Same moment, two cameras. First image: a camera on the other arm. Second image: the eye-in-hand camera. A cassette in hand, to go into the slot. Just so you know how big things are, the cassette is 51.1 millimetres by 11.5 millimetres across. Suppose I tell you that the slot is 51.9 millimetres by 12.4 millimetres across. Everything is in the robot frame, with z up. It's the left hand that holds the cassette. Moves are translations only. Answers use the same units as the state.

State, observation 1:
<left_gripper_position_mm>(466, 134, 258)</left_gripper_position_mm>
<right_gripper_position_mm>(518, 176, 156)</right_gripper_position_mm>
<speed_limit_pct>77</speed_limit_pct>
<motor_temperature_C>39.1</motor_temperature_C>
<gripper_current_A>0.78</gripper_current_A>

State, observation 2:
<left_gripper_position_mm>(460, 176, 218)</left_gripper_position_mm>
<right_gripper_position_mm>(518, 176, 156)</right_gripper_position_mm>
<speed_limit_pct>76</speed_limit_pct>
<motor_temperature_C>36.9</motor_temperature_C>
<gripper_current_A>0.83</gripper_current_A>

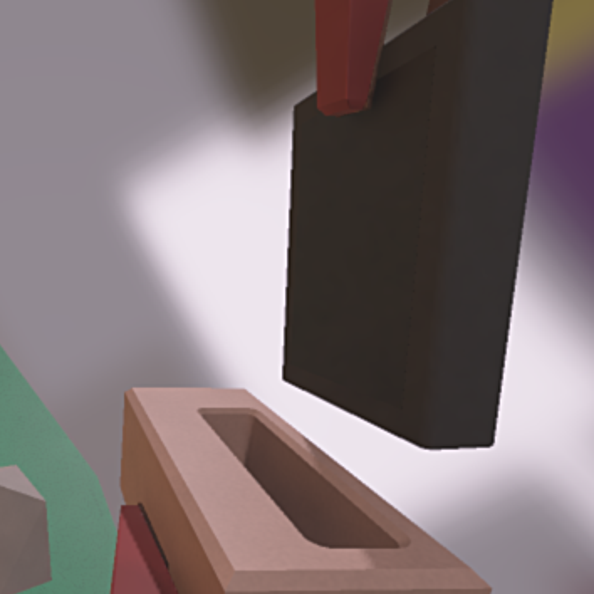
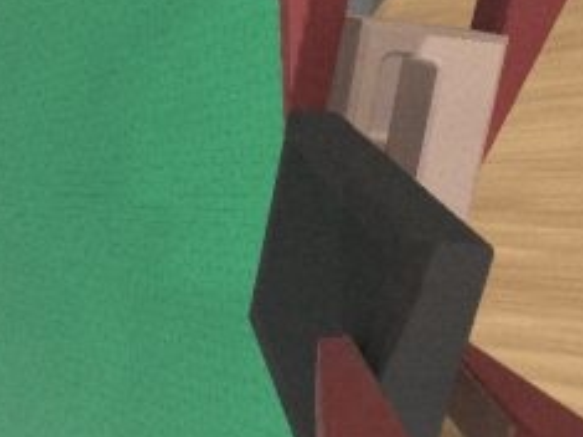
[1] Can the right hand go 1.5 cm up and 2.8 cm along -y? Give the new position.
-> (518, 148, 171)

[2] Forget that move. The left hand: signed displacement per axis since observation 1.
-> (-6, 42, -40)
